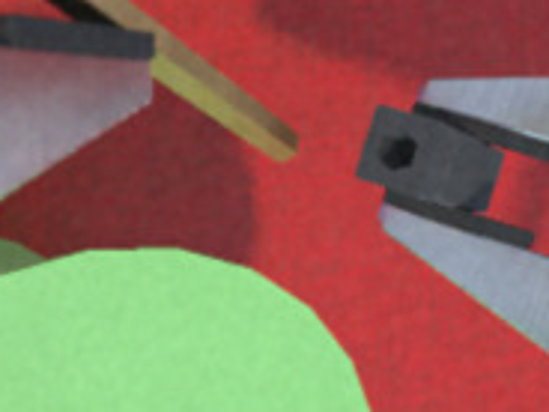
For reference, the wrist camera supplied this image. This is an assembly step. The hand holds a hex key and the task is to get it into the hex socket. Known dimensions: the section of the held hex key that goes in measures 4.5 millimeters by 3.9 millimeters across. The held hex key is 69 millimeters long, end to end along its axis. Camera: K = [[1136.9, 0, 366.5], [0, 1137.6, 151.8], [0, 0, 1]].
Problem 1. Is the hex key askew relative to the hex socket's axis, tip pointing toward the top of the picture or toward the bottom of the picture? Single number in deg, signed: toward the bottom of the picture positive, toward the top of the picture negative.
9

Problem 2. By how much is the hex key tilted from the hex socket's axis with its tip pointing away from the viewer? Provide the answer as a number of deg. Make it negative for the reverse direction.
0

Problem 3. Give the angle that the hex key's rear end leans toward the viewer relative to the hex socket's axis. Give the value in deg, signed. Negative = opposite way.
0

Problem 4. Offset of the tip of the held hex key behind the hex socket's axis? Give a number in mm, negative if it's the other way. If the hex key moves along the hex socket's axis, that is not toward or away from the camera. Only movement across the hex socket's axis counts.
10

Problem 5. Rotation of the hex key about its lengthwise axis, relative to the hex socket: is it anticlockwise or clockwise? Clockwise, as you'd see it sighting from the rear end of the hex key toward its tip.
Anticlockwise
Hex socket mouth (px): x=397, y=149
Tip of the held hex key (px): x=283, y=144
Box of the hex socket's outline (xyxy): [377, 129, 417, 170]
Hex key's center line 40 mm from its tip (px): x=98, y=8
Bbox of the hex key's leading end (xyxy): [266, 126, 300, 163]
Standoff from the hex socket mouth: 7 mm
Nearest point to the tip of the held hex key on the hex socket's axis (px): x=374, y=142
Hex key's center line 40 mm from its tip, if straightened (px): x=69, y=83
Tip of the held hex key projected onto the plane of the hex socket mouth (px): x=310, y=152
